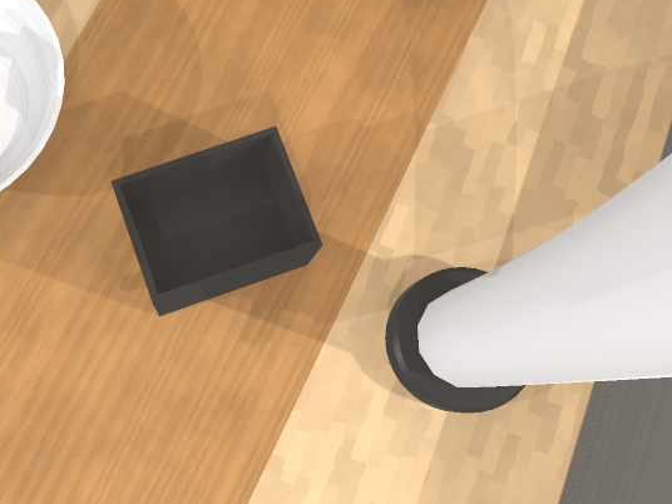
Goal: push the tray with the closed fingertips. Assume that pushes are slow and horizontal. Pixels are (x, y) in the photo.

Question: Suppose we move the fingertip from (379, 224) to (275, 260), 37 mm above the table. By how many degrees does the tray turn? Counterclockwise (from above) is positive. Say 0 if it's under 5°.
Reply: -17
